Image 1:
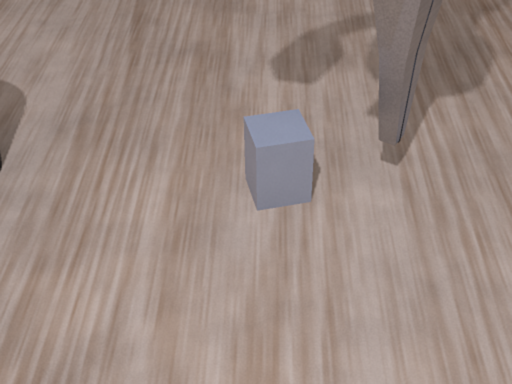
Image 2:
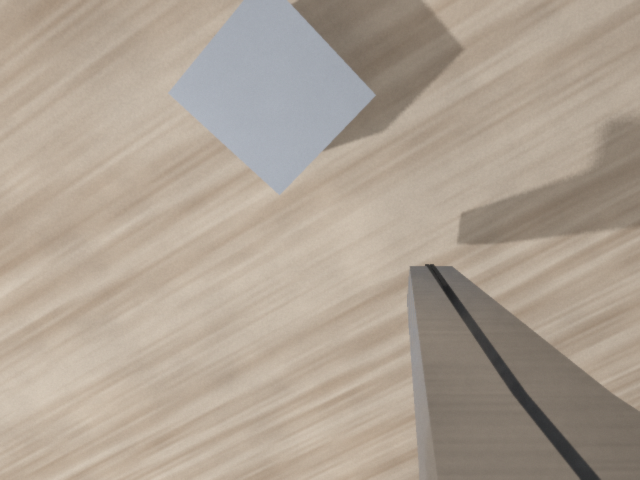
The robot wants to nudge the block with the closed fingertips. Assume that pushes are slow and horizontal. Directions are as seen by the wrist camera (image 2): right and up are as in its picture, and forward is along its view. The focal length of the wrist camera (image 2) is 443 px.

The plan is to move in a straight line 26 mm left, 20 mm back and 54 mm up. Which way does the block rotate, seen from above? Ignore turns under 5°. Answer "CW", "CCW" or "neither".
CCW

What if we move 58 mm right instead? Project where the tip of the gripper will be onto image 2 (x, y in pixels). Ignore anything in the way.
(617, 280)

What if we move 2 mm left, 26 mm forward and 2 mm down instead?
(403, 278)
